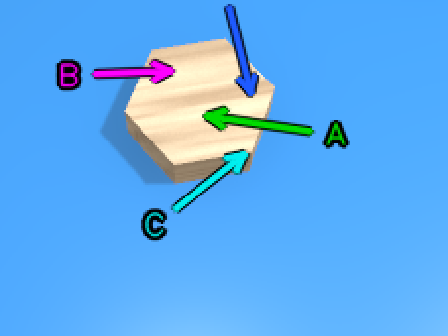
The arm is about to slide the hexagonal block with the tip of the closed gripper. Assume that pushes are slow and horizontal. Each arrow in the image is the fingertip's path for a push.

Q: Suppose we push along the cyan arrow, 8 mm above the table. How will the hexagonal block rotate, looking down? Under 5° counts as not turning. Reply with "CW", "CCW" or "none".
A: CCW
